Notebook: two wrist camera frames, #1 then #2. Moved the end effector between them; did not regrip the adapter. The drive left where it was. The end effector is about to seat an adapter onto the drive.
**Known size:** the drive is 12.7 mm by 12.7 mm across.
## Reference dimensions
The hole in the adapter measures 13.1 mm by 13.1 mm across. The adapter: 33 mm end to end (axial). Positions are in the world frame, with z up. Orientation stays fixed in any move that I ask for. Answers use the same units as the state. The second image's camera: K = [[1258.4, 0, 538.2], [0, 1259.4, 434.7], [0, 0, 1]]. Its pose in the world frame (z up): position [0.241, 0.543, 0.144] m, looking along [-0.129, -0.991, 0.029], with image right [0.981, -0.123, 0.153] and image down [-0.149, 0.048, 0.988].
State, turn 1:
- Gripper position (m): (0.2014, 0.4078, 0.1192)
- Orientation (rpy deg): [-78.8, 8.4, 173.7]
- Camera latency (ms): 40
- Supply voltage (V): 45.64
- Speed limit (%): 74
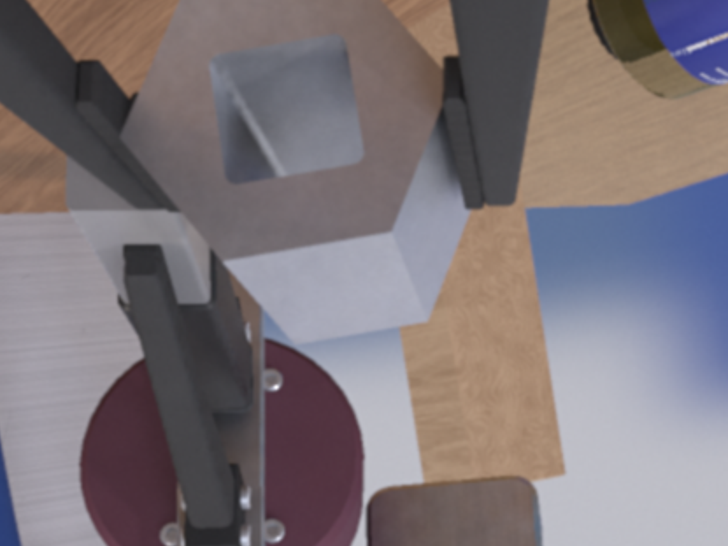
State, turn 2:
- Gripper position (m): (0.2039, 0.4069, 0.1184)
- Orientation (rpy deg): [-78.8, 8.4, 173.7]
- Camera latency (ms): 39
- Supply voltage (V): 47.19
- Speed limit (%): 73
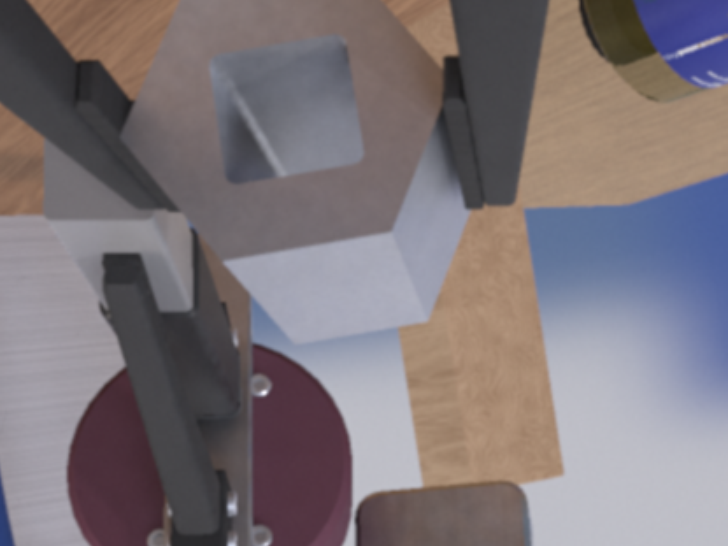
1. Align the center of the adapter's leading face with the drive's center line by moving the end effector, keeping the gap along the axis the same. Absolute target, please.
(0.1769, 0.4131, 0.1066)
